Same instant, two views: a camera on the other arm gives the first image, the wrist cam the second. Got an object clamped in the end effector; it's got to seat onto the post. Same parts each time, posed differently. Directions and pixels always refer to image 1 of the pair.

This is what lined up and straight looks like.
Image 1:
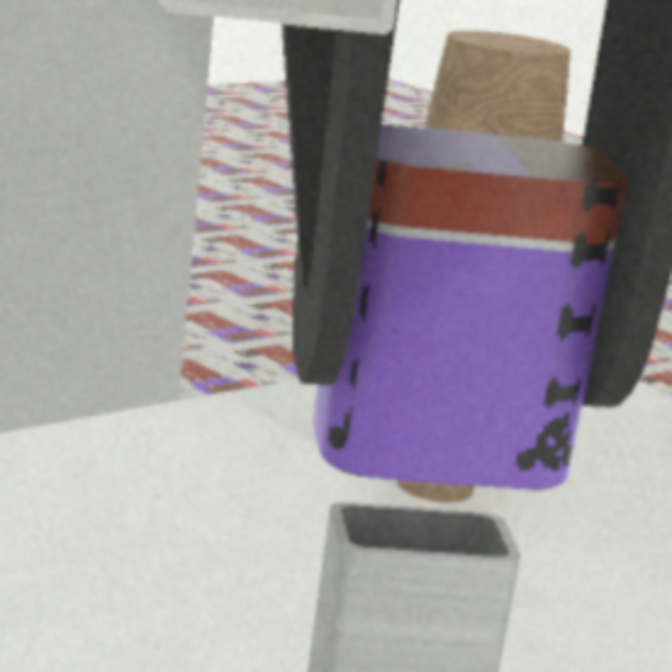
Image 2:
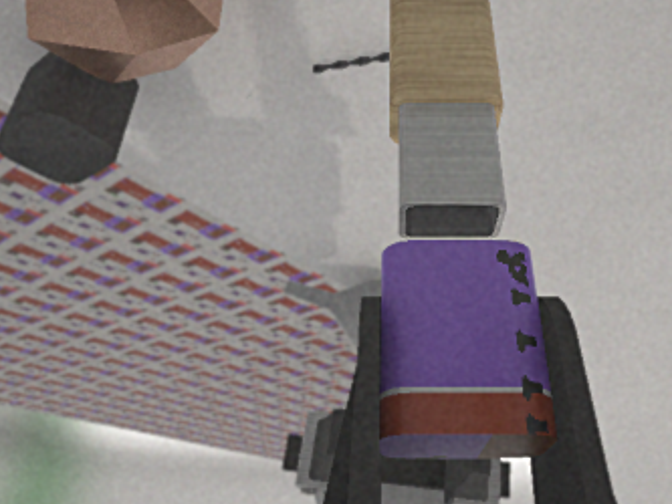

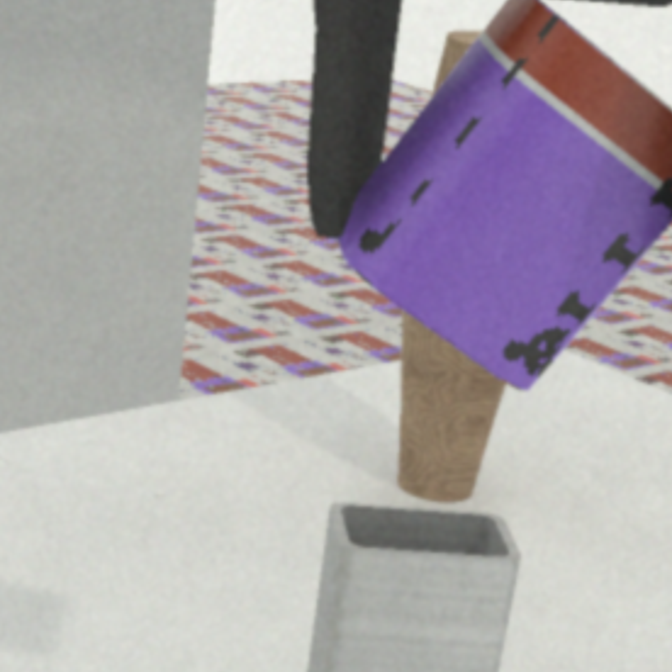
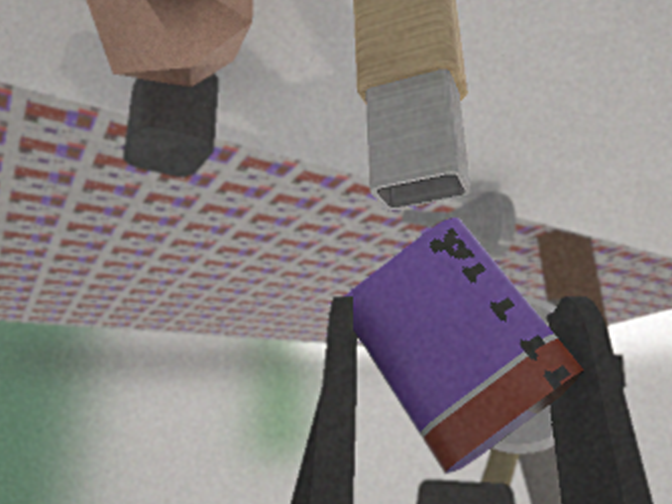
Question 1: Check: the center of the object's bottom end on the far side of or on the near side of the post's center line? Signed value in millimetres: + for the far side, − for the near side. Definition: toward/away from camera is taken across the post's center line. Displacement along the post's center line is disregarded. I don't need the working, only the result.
10

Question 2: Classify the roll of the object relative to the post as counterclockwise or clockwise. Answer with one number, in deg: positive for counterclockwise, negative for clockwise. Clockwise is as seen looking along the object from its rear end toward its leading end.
-1
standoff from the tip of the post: 18 mm

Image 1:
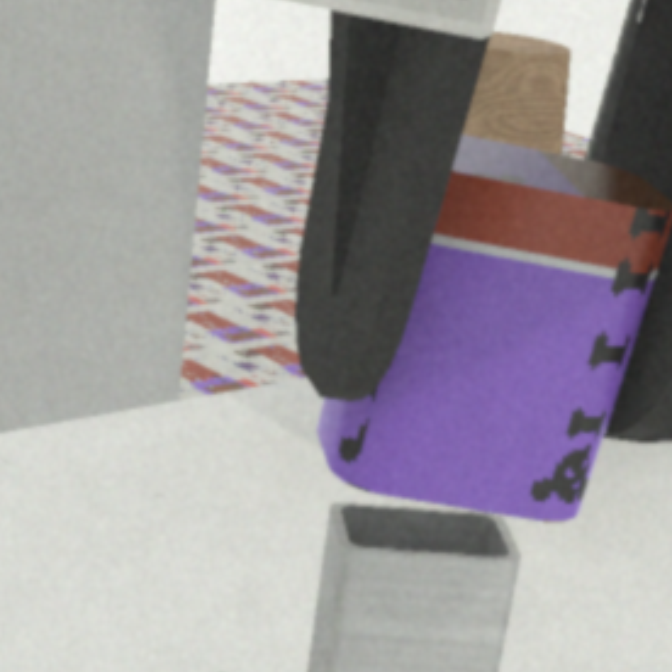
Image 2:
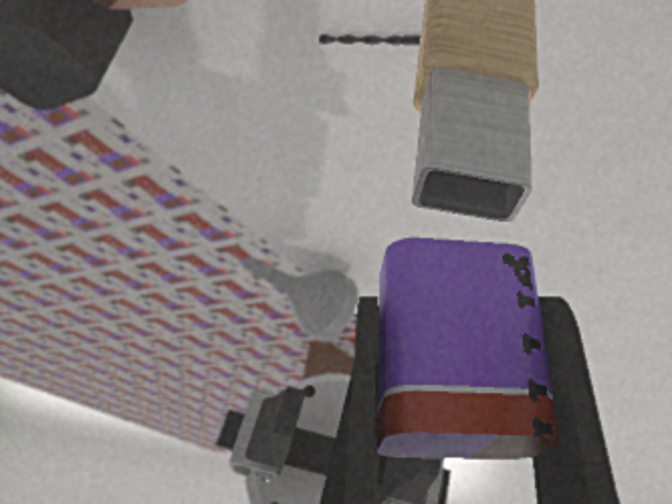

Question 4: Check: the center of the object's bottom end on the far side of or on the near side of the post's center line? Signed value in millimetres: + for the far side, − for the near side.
-7

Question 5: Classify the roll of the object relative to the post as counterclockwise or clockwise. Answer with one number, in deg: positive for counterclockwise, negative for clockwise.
1

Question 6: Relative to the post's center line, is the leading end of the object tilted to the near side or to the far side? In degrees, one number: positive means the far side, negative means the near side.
-1
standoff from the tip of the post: 9 mm
